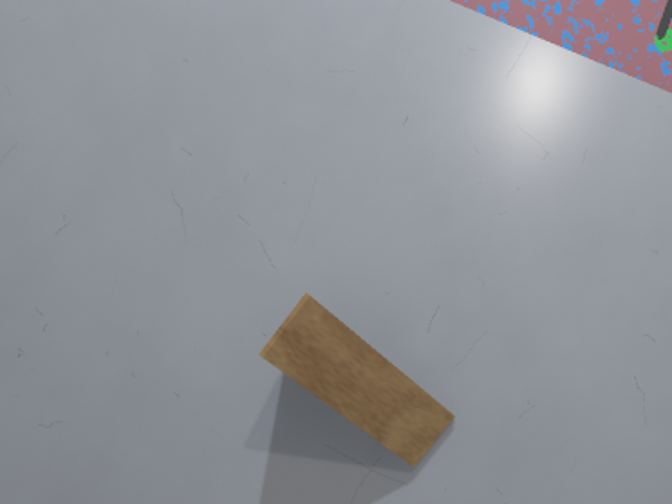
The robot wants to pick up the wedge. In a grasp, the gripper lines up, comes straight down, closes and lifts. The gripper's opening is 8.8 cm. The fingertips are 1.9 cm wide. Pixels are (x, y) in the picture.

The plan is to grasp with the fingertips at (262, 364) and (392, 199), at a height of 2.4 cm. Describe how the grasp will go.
It's held firmly, and lifts cleanly.
